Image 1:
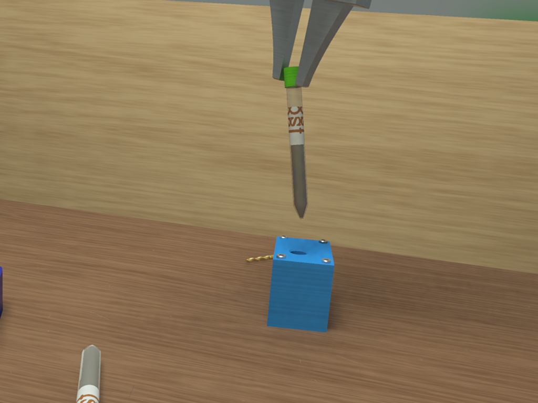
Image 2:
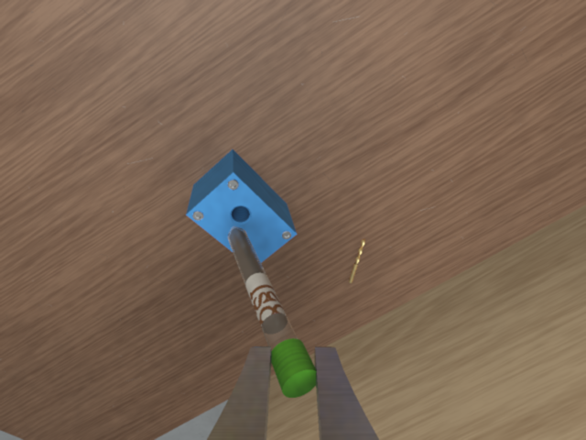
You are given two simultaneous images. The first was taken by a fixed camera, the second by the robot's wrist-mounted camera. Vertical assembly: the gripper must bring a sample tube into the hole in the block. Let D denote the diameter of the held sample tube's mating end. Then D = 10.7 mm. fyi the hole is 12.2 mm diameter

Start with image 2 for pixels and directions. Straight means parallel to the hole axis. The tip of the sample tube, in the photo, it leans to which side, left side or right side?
left
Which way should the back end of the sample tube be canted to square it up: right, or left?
It should be canted left.
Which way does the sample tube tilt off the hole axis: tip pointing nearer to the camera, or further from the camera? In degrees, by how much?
further, 1°
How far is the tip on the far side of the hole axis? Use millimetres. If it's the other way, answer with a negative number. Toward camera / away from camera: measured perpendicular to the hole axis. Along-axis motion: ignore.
-5.8
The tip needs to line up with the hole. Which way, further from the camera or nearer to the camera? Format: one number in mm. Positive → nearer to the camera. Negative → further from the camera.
-5.8
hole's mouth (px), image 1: (298, 251)
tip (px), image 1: (301, 218)
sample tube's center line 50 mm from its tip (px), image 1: (297, 148)
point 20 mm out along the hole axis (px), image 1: (301, 225)
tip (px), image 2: (233, 228)
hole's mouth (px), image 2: (240, 215)
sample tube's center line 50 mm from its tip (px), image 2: (255, 279)
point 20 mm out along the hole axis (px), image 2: (241, 230)
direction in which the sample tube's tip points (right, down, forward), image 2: [-0.35, -0.45, 0.82]
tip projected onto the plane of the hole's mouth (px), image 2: (233, 207)
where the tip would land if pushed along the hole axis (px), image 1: (297, 254)
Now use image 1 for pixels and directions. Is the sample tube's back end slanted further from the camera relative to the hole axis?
yes
